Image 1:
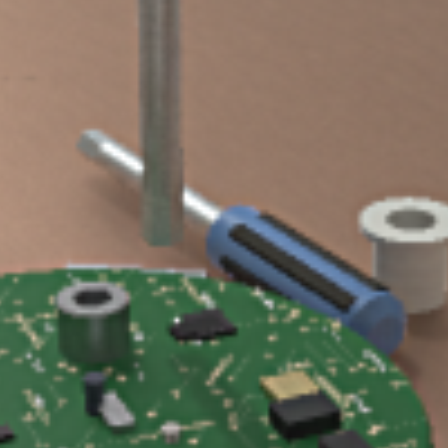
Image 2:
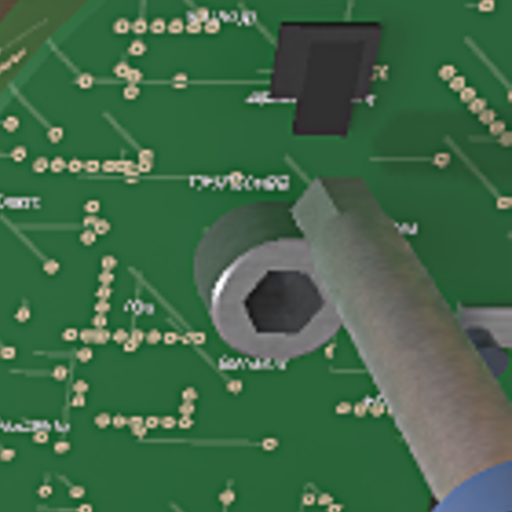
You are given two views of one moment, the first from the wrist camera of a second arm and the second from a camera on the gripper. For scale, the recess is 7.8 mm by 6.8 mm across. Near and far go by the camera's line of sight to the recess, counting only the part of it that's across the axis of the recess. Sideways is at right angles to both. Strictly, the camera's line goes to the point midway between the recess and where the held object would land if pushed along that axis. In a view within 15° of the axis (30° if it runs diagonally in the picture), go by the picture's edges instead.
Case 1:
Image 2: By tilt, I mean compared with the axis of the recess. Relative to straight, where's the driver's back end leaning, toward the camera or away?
It's leaning toward the camera.
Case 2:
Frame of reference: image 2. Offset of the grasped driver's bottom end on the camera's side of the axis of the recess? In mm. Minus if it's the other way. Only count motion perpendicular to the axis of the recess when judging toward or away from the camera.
11.2
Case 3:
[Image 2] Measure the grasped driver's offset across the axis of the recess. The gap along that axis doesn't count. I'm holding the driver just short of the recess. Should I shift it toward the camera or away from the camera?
I should shift it away from the camera.
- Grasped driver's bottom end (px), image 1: [162, 240]
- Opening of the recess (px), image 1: [92, 297]
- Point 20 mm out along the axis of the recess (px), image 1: [87, 196]
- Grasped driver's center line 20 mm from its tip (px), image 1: [161, 136]
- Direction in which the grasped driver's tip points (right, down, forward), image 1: [0.02, 0.89, 0.46]
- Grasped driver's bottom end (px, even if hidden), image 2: [332, 208]
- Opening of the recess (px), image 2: [283, 302]
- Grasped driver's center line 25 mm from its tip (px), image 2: [396, 317]
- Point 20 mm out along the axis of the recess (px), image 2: [333, 397]
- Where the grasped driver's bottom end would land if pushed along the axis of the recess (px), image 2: [310, 173]
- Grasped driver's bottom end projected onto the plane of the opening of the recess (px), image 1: [163, 283]
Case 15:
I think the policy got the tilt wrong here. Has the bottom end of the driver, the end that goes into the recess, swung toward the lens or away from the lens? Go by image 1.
toward
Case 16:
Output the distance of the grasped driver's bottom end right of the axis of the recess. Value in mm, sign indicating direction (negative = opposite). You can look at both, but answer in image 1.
13.0
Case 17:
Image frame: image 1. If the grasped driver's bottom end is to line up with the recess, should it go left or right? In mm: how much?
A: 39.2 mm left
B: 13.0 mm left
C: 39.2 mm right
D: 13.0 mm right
B
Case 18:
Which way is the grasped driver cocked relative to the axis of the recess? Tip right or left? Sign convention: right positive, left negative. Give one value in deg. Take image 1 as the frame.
-1.0
